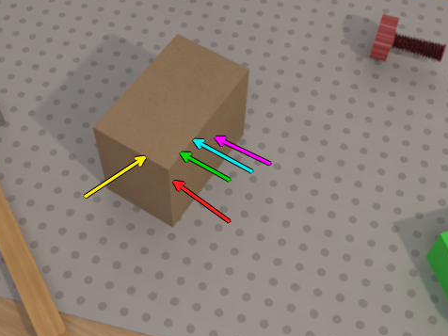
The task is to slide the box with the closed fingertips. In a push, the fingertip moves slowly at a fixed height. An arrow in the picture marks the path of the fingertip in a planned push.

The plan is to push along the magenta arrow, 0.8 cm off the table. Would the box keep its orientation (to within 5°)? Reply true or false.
false
